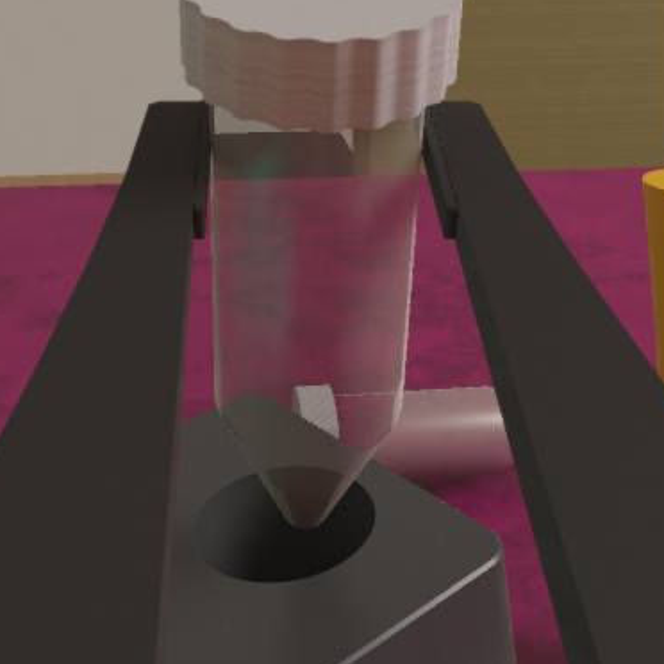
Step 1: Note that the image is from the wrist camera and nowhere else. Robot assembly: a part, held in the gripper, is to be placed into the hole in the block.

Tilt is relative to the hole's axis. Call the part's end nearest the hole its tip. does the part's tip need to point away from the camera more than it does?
no
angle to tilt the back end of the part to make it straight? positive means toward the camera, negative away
-17°
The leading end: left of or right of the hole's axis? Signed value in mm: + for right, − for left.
3.5
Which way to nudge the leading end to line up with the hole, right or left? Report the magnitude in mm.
Left, 3.5 mm
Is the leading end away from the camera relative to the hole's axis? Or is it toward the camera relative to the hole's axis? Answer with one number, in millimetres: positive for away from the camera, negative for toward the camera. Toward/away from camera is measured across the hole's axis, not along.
-5.3
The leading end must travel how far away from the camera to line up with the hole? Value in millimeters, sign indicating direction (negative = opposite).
5.3
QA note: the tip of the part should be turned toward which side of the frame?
Right
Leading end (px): (304, 509)
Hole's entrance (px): (283, 519)
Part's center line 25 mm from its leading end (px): (308, 386)
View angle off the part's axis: 41 degrees
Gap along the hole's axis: 4.7 mm
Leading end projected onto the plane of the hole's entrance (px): (308, 537)
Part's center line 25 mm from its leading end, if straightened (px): (283, 359)
